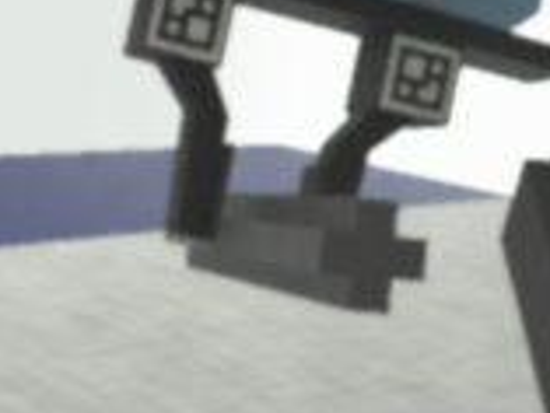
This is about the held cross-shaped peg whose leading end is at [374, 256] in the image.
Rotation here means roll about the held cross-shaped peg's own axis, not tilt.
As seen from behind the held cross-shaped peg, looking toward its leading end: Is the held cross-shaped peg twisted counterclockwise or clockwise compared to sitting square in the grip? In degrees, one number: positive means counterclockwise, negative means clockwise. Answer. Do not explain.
-7.2
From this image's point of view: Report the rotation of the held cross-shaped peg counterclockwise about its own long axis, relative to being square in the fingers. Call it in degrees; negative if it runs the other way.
+7.2
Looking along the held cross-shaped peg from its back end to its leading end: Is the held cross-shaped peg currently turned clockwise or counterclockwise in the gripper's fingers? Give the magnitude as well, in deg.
7.2° clockwise
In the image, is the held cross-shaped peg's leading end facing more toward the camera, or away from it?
toward
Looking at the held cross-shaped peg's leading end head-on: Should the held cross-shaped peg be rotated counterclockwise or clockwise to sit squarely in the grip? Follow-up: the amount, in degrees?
7.2° clockwise
